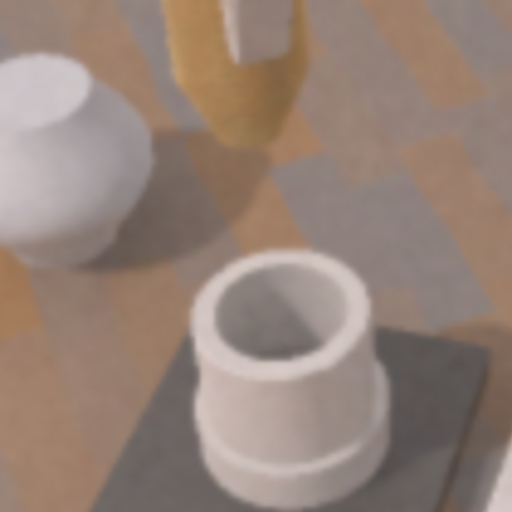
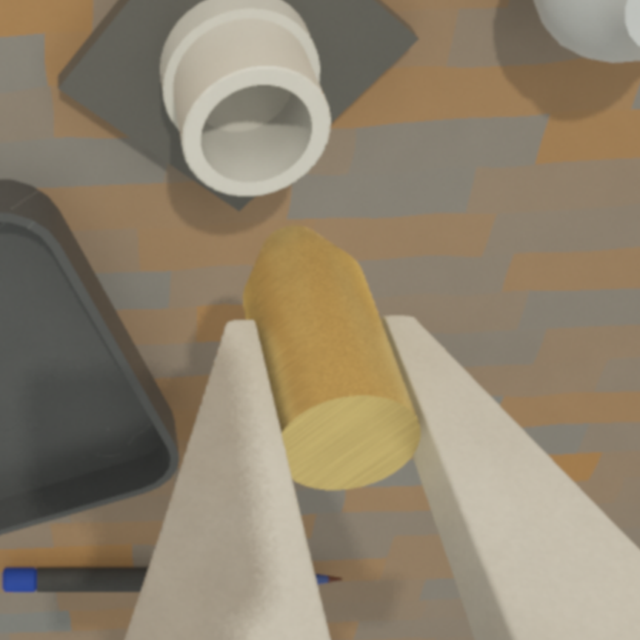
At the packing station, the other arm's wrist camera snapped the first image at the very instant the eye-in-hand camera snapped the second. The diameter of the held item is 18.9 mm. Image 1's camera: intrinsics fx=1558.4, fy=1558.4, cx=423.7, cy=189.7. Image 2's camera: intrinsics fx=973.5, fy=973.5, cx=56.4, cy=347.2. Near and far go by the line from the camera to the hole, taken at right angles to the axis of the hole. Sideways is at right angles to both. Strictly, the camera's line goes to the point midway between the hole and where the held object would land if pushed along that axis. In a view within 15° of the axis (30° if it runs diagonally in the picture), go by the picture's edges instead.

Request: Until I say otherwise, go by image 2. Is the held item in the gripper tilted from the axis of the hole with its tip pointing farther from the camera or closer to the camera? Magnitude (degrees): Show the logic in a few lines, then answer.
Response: Tip at (290, 249)
30 mm back along its center line: (327, 377)
If it were straight, that would be at (327, 376)
The difference has a component of 1.4 px farther from the camera
At about 4.89 px/mm, that's 1.4 / 4.89 = 0.3 mm
Its rear end leans asin(0.3 / 30) = 1° that way, so its tip points closer to the camera
=> 1° closer
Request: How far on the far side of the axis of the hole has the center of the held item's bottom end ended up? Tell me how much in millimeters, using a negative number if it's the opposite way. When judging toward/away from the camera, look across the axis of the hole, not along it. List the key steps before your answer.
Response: Image 2: tip at (290, 249), hole at (256, 135)
Image 1: tip at (249, 128), hole at (281, 310)
Let g be the gap along the axis, d the offset away from image 2's camera, and s the offset to the right in image 2
s ≈ 0.1 mm
In image 2 it looks 19.4 mm out along the axis: 0.53 g + 0.85 d = 19.4
In image 1 it looks -1.1 mm across the axis (right is positive): 0.84 d - 0.54 s = -1.1
Solving: g = 38.6 mm, d = -1.2 mm
=> -1.2
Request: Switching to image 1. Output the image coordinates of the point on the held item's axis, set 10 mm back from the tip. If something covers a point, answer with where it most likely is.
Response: (243, 72)
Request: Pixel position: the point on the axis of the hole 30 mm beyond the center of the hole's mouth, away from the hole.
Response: (262, 169)
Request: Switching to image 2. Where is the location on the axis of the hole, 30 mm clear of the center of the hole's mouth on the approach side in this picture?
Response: (282, 225)
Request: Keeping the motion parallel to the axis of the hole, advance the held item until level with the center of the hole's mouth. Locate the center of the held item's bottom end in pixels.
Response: (255, 130)
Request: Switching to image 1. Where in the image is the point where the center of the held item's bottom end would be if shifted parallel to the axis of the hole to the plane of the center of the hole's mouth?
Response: (274, 314)
